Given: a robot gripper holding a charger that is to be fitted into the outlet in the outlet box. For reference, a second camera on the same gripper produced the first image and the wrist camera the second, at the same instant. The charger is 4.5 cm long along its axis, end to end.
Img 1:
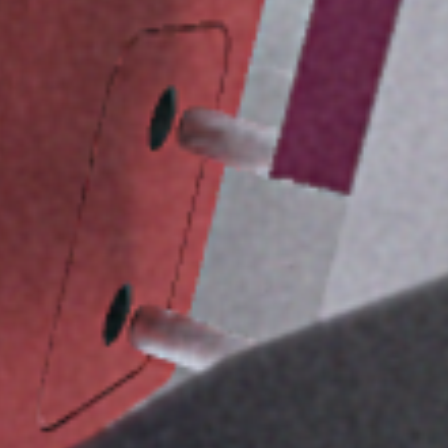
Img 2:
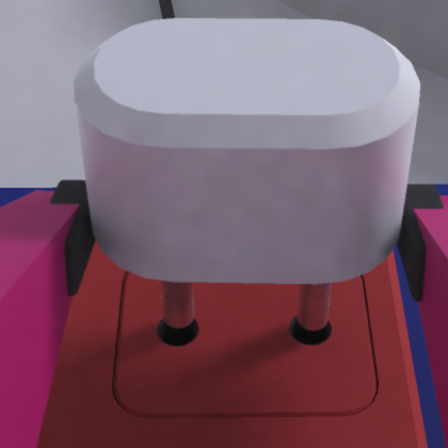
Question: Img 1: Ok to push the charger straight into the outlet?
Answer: Yes. It's lined up and straight, so guide it straight in.
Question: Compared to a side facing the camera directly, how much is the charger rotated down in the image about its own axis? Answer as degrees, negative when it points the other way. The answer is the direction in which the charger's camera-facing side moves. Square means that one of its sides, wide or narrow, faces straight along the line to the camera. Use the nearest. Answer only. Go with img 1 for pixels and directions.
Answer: 14.2
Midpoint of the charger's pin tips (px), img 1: (159, 226)
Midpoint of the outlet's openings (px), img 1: (140, 217)
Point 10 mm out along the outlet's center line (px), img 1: (240, 250)
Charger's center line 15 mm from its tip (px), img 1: (313, 276)
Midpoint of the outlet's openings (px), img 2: (244, 328)
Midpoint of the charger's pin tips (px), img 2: (245, 319)
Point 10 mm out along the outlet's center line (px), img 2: (244, 282)
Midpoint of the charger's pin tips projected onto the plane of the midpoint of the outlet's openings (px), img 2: (245, 328)
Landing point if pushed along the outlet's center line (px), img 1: (140, 219)
